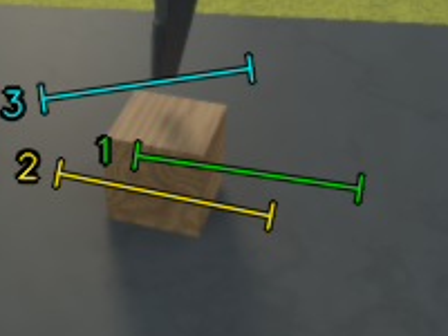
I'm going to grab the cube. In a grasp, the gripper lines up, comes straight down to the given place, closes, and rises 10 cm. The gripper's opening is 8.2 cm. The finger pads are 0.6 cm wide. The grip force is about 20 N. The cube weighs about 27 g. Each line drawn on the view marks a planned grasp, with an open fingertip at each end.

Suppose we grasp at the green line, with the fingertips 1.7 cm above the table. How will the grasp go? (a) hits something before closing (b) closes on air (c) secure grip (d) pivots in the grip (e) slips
a
